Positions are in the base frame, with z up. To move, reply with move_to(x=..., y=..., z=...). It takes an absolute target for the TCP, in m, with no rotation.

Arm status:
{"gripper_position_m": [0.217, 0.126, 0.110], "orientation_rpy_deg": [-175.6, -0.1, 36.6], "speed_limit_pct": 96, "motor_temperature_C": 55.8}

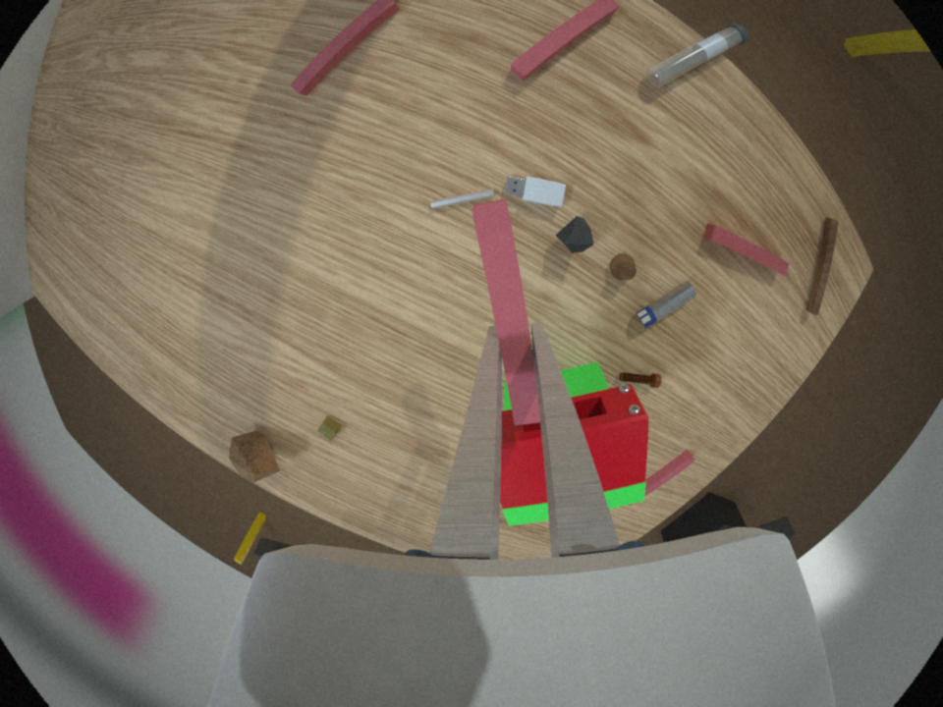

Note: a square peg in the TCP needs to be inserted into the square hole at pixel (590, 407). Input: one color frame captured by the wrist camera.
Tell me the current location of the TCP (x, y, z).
[0.217, 0.126, 0.110]
